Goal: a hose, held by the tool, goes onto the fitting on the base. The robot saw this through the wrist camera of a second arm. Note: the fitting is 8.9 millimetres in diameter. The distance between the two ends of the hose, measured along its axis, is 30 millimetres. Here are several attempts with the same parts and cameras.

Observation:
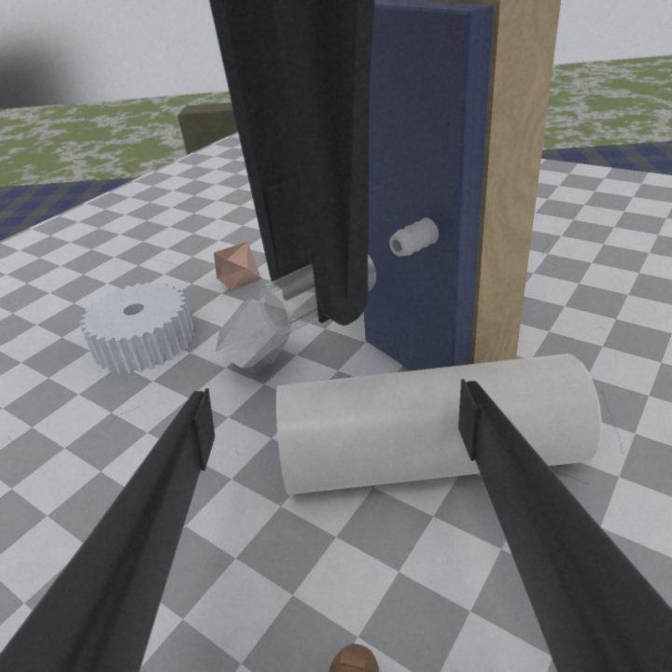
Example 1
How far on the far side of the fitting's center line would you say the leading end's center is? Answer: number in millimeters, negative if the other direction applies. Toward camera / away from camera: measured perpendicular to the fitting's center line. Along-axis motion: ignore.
-13.5
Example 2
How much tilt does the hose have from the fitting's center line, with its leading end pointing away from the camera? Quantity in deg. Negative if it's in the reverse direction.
7
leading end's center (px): [359, 268]
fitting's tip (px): [396, 246]
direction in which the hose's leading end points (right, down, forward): [0.72, -0.41, 0.56]

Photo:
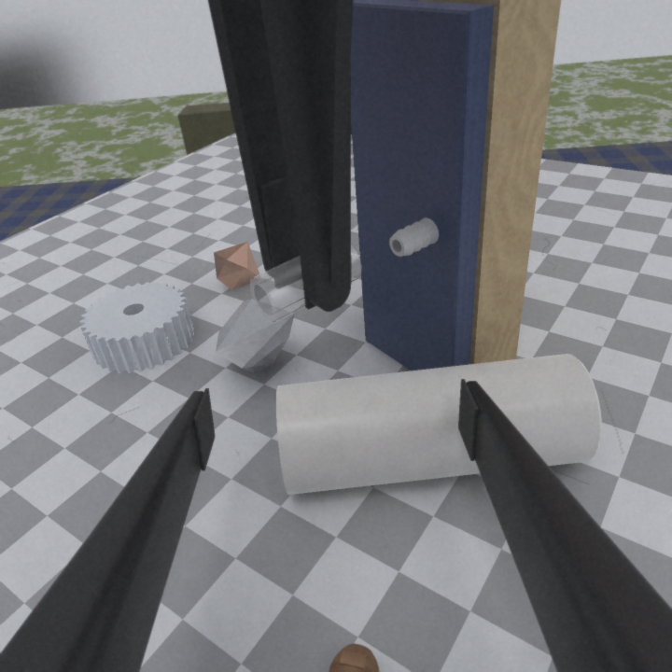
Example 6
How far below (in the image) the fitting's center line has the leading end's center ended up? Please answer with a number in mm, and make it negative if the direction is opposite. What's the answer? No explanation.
-3.0
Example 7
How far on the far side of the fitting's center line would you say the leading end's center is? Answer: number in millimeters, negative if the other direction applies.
-2.2
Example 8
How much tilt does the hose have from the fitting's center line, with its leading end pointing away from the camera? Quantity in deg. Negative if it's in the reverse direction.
-2
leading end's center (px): [347, 258]
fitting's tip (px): [396, 246]
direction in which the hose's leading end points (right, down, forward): [0.79, -0.43, 0.42]

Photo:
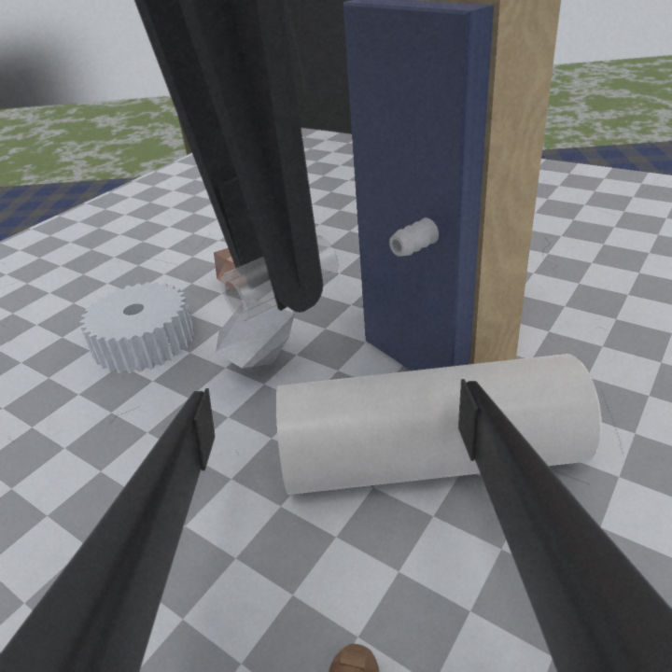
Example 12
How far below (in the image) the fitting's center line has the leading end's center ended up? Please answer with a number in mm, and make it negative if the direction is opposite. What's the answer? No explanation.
-6.3
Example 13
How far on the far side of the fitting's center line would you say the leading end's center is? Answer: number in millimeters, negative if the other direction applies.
-5.2
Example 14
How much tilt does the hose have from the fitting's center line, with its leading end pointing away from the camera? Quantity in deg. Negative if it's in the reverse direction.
0
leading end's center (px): [324, 256]
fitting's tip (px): [396, 246]
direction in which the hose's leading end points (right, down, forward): [0.79, -0.41, 0.46]

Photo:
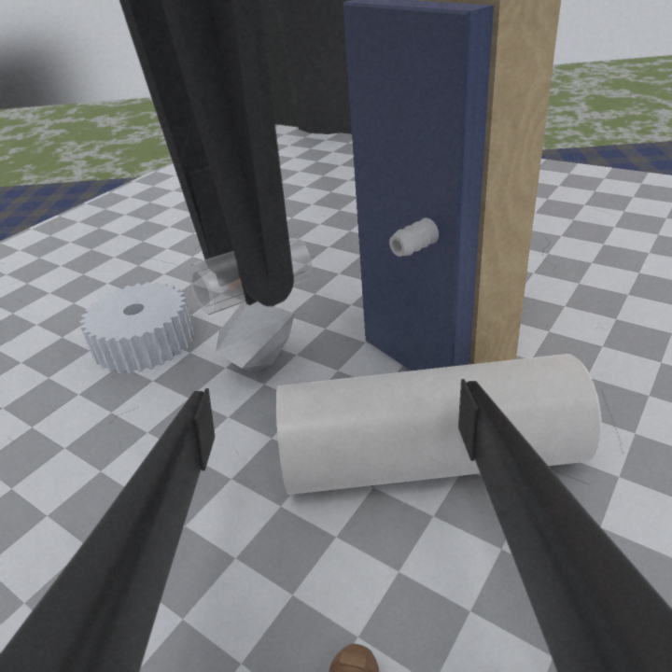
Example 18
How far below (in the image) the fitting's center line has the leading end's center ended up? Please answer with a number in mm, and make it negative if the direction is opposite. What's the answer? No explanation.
-9.3
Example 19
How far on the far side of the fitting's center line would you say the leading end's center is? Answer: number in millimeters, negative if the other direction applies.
-5.4
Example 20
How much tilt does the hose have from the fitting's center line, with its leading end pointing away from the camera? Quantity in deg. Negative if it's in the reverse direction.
3
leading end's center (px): [298, 256]
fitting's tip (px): [396, 246]
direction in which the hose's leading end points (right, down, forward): [0.79, -0.34, 0.51]

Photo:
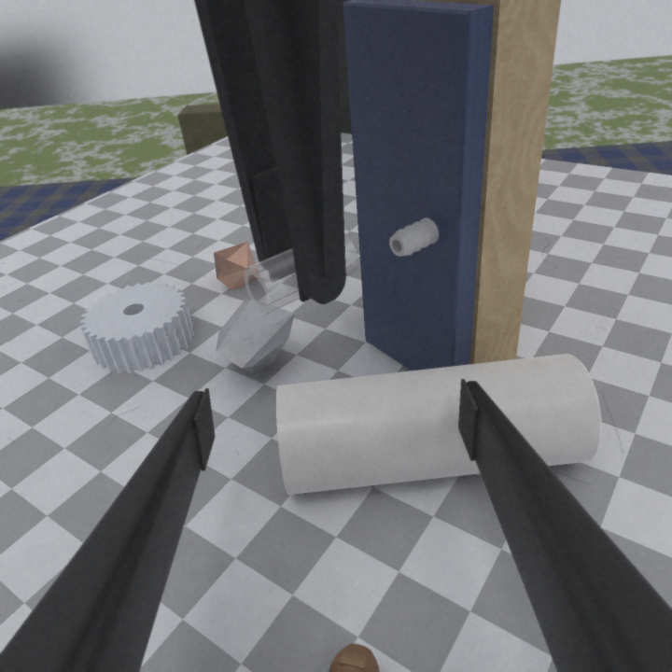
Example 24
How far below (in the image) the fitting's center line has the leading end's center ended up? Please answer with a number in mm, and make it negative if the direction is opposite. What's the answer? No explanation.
-5.3
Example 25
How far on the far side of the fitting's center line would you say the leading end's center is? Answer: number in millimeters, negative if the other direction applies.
-4.7
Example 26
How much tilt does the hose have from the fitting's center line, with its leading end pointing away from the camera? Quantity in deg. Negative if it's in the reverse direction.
0
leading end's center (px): [343, 251]
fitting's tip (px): [396, 246]
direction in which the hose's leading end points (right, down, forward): [0.79, -0.41, 0.46]

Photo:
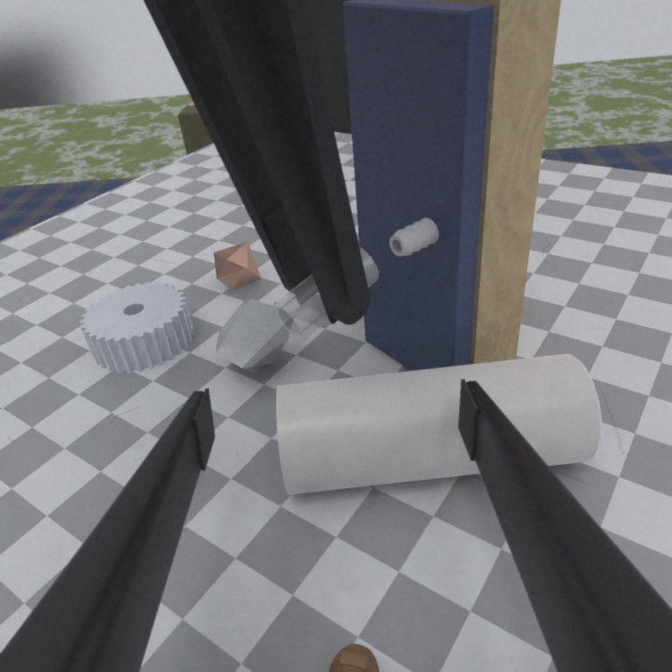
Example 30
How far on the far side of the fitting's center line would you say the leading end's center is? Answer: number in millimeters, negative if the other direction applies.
-1.9
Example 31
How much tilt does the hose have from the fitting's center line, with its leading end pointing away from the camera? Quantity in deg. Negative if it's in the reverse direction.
-5
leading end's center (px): [363, 263]
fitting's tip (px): [396, 246]
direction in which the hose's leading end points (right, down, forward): [0.72, -0.60, 0.35]

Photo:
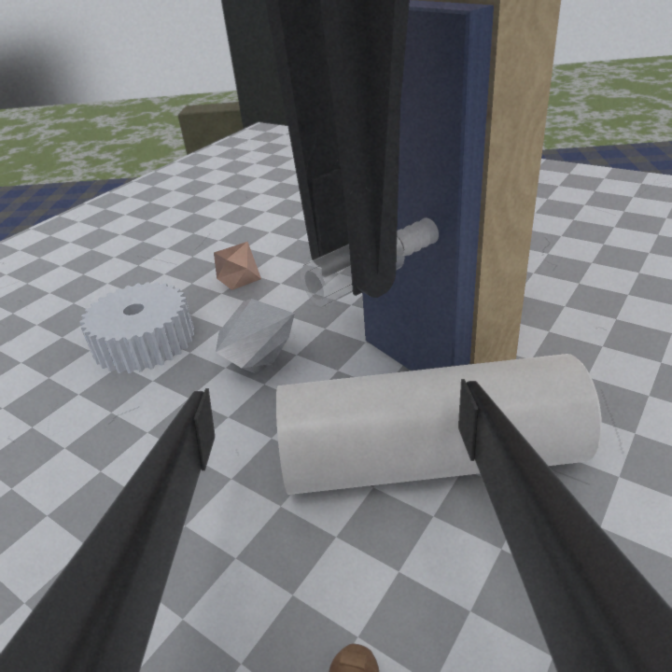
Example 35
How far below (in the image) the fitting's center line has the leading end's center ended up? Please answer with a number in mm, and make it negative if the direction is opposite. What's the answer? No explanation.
0.0
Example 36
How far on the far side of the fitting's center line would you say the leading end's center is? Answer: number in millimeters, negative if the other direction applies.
0.0
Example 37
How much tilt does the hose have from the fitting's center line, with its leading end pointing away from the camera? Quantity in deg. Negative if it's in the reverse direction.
0
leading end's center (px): [390, 249]
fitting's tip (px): [396, 246]
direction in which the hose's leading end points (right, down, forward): [0.79, -0.41, 0.46]
